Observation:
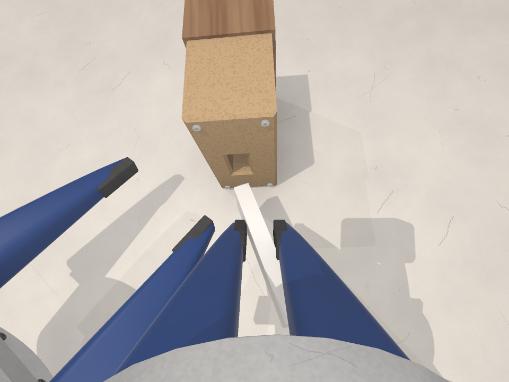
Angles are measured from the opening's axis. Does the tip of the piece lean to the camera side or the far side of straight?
It leans to the far side, by 13°.

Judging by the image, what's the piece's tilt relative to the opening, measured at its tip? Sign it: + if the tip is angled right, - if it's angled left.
-18°

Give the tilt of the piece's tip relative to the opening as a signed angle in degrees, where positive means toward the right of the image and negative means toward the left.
-18°

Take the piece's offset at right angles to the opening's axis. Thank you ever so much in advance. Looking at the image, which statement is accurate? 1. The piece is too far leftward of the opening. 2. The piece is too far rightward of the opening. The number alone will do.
2

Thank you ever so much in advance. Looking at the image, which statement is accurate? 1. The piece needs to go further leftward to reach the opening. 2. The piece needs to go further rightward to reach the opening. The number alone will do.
1

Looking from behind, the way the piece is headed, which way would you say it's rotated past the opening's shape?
Clockwise.
